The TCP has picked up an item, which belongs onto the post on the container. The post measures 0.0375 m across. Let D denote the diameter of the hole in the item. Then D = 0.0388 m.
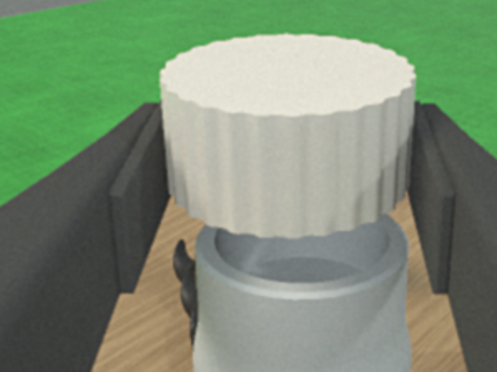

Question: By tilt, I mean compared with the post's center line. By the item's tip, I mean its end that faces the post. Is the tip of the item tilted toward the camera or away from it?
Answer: away
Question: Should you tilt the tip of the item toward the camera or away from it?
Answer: toward
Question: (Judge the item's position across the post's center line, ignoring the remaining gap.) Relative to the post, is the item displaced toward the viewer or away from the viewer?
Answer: Away from the viewer
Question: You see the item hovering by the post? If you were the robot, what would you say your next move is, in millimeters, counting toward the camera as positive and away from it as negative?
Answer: +5.0 mm
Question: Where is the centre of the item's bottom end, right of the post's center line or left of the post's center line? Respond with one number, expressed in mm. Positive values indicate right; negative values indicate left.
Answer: -2.2
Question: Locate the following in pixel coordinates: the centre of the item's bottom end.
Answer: (289, 177)
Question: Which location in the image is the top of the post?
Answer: (302, 236)
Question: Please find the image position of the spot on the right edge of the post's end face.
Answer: (403, 235)
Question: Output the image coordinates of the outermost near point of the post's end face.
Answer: (303, 292)
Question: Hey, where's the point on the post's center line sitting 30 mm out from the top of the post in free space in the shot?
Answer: (301, 72)
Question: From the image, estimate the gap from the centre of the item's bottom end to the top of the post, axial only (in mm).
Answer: 9.2
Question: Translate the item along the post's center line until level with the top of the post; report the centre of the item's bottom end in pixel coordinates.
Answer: (289, 223)
